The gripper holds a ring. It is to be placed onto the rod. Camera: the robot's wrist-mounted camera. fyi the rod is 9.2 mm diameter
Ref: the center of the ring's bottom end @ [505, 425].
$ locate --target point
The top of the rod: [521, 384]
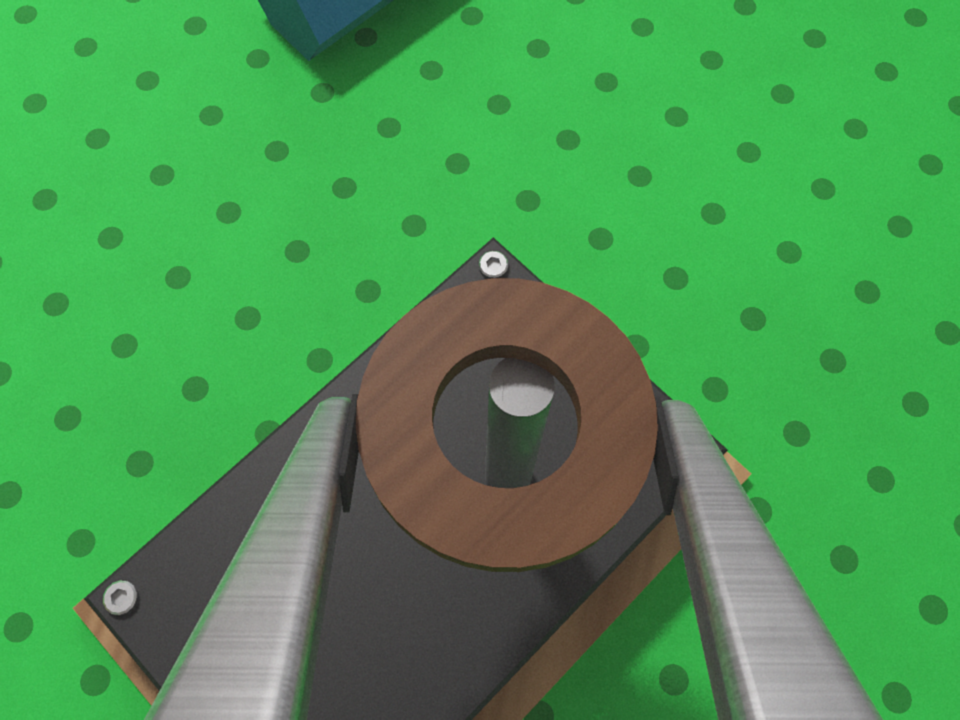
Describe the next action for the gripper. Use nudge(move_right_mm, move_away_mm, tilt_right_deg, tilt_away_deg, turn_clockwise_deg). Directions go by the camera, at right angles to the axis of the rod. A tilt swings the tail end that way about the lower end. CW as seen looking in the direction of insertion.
nudge(1.5, 6.5, 0, 0, 0)
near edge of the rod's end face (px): [517, 415]
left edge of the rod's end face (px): [489, 380]
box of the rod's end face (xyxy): [489, 354, 554, 415]
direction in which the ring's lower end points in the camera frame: [-0.01, 0.35, 0.94]
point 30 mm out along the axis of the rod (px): [535, 297]
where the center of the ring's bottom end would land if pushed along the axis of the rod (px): [505, 427]
